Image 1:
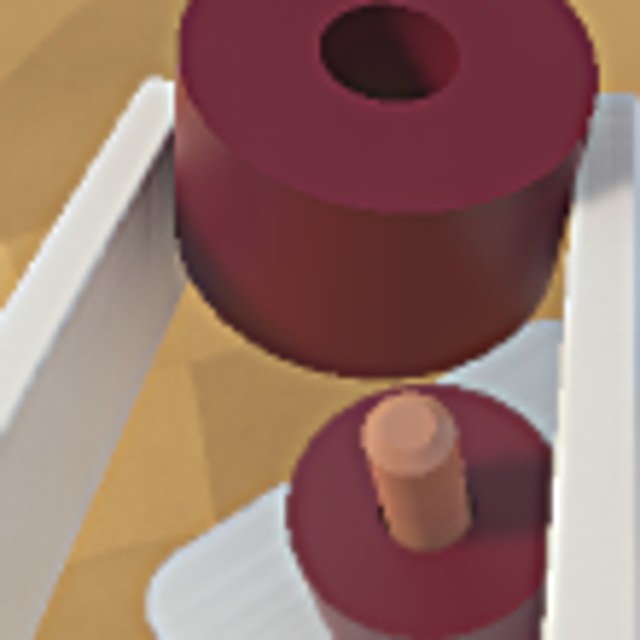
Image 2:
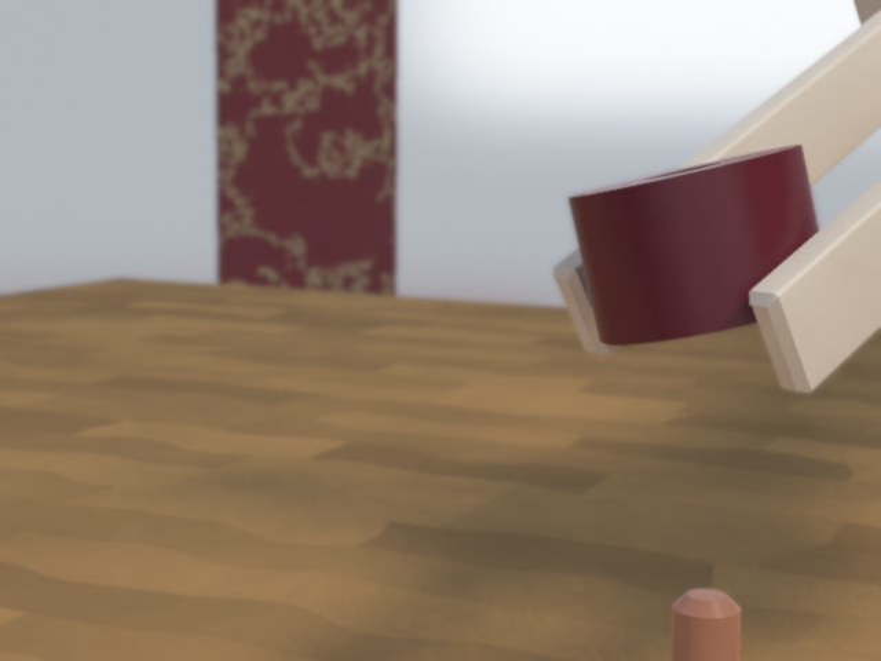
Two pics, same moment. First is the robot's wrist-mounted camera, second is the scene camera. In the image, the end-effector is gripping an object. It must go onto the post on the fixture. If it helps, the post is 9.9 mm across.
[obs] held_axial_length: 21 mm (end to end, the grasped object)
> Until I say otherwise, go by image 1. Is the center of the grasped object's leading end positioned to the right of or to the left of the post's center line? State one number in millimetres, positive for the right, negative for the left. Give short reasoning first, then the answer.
Lower end at [366, 226], post at [407, 426]
Gap along the axis ≈ 40.5 mm
Pushed straight on, it lands at [410, 426]
Its miss has a component of 2.7 px to the right
Scale that way ≈ 9.48 px/mm
Offset = 2.7 / 9.48 = 0.3 mm
=> 0.3

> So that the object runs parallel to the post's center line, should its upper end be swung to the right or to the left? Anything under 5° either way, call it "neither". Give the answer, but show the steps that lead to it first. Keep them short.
Lower end at [366, 226]
20 mm back along its center line: [388, 62]
If it were straight, that would be at [339, 90]
The difference has a component of 54.0 px to the right
At about 12.8 px/mm, that's 54.0 / 12.8 = 4.2 mm
Its upper end leans asin(4.2 / 20) = 12° that way, so its lower end points to the left
=> left
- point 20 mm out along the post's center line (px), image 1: [387, 338]
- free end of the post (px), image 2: [707, 594]
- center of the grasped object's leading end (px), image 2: [714, 317]
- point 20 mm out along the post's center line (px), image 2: [711, 459]
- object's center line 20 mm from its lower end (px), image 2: [685, 179]
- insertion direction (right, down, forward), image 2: [-0.01, 0.99, 0.13]
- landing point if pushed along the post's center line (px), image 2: [705, 594]
